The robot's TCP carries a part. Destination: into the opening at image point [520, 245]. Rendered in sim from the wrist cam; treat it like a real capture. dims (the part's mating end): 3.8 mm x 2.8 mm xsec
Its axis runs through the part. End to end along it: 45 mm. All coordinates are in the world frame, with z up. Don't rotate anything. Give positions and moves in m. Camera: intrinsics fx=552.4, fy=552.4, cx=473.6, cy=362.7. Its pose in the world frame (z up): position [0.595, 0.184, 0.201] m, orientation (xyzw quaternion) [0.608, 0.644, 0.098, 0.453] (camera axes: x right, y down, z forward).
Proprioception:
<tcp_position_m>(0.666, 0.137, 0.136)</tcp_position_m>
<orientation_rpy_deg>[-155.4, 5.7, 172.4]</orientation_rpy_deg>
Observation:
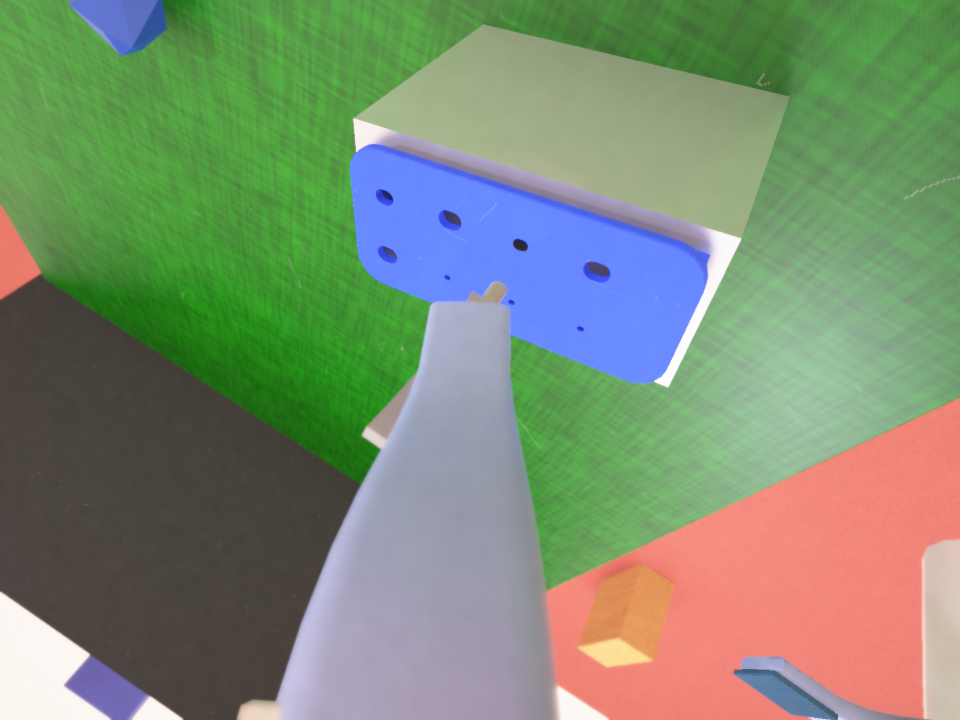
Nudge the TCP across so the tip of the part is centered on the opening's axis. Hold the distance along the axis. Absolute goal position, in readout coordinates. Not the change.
(0.676, 0.126, 0.137)
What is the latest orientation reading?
[-155.4, 5.7, 172.4]
